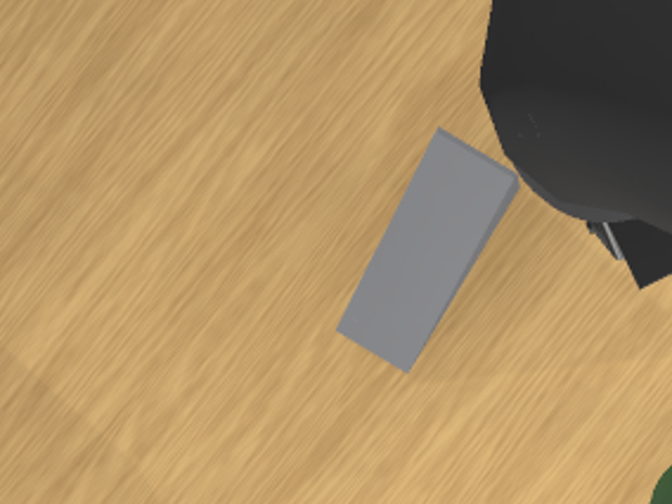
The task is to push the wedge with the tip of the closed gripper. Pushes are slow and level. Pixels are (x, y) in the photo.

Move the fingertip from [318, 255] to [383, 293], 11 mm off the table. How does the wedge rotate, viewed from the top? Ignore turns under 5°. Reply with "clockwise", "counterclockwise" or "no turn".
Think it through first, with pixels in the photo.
In the photo, it goes mostly right.
The center of mass is at [441, 228].
The push's line passes below the center of mass.
Pushing right, below the center of mass, turns it counterclockwise.
Answer: counterclockwise
